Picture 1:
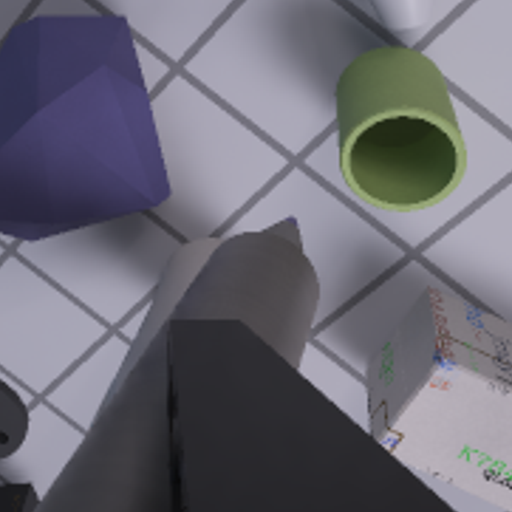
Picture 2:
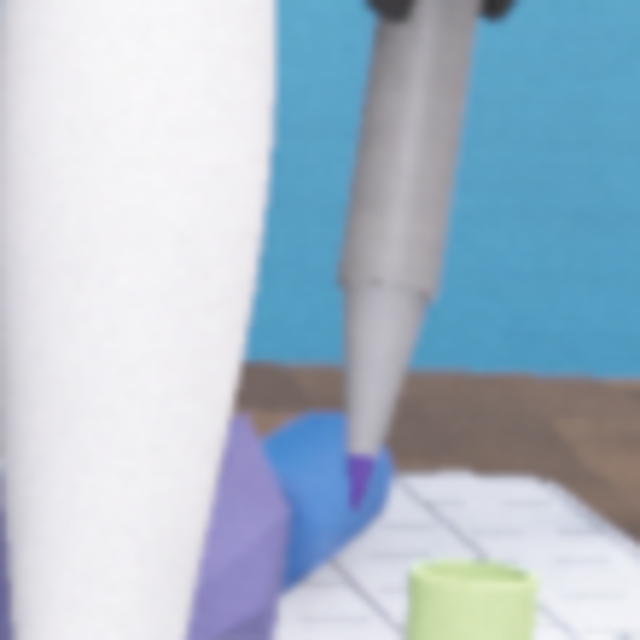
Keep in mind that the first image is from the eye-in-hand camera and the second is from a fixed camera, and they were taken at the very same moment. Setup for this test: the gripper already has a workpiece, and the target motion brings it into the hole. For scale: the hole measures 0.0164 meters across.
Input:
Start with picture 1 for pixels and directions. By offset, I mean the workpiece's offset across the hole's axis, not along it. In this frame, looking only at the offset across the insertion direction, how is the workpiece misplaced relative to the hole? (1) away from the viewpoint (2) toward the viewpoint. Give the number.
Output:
1
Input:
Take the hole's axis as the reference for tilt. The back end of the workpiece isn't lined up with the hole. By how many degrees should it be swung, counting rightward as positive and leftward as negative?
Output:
+5°
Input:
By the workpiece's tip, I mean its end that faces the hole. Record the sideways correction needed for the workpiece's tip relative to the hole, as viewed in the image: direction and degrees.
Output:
Left, 5°
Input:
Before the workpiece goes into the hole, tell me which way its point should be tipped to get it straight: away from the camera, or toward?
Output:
Toward
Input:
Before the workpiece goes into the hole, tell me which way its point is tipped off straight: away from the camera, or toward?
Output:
Away
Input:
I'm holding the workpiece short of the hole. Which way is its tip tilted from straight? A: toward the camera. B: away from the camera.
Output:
B
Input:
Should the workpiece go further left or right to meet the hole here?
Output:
right
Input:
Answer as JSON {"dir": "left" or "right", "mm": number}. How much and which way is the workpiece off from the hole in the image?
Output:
{"dir": "left", "mm": 18}
